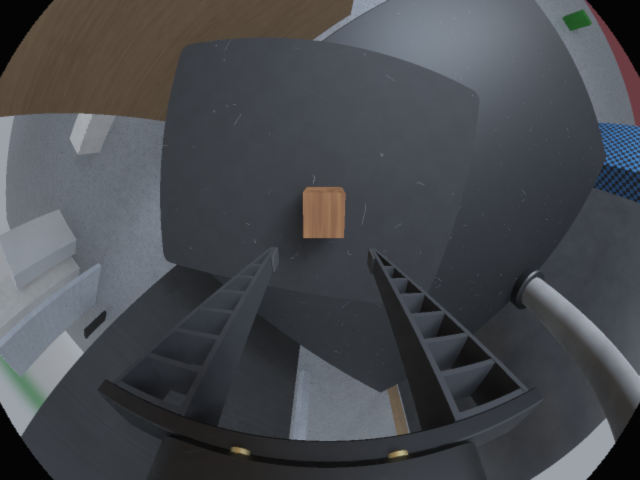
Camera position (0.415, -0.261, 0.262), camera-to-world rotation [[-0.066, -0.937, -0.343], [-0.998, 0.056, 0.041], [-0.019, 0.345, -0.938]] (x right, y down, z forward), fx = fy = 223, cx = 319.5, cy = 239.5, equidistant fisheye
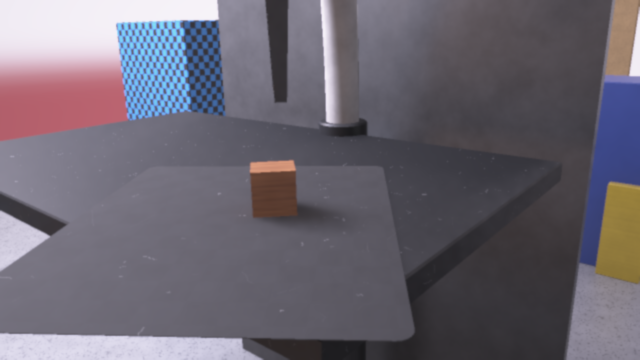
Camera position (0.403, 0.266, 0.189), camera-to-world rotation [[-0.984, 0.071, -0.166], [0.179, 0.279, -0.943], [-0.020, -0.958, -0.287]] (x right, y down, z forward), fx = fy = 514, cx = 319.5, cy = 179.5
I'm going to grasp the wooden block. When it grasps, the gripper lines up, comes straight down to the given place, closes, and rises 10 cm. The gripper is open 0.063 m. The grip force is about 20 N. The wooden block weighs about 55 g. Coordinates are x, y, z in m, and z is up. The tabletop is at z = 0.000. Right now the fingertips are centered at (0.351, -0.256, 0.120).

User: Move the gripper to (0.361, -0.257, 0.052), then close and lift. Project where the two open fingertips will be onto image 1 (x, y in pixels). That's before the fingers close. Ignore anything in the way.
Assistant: (291, 216) and (356, 217)

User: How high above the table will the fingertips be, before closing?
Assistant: 0.052 m

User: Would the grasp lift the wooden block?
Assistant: No

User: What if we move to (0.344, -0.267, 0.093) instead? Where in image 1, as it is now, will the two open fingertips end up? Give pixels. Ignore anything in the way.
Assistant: (299, 248) and (375, 249)

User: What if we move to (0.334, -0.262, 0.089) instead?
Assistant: (295, 257) and (368, 258)

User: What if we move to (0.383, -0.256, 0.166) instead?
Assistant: (251, 231) and (385, 233)

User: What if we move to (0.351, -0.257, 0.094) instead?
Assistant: (286, 241) and (363, 242)

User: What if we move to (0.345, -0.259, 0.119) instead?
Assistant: (284, 261) and (371, 263)

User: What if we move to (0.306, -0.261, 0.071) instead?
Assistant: (299, 276) and (363, 276)

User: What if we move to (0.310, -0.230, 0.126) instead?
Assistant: (253, 307) and (333, 310)

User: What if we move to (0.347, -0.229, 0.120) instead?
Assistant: (244, 261) and (330, 263)
